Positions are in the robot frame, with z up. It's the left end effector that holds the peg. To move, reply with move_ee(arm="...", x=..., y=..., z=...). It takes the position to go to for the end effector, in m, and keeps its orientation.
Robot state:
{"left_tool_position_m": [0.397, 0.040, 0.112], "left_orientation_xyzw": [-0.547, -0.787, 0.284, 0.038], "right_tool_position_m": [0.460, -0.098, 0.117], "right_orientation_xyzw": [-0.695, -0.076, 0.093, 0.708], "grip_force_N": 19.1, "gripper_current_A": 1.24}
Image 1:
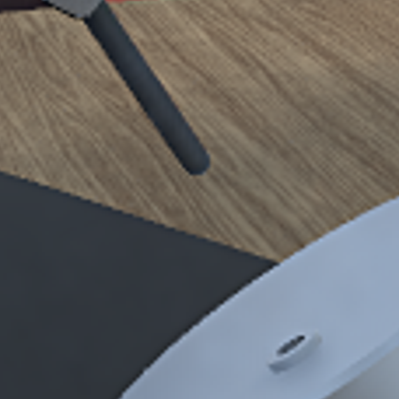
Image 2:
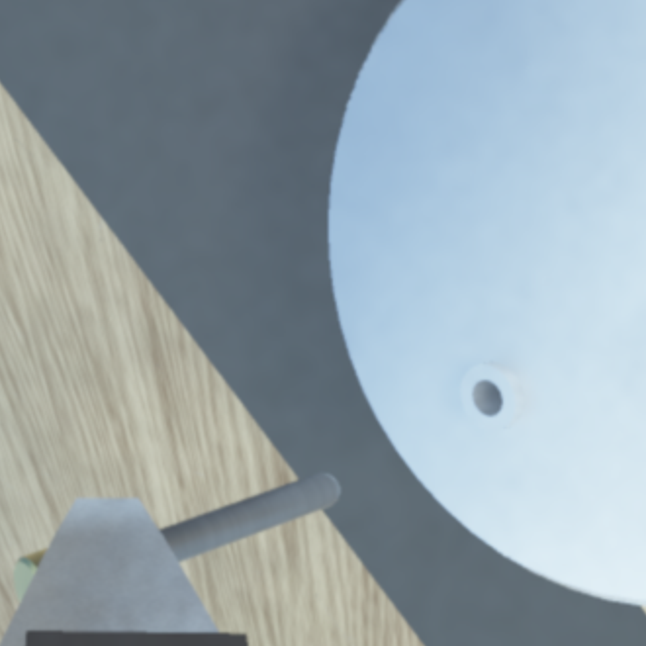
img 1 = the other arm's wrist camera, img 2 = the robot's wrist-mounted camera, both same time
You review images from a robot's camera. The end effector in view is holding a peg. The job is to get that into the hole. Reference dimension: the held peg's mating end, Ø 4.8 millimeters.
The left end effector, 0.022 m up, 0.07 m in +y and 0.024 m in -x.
move_ee(arm="left", x=0.373, y=0.110, z=0.134)
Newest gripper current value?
1.24 A
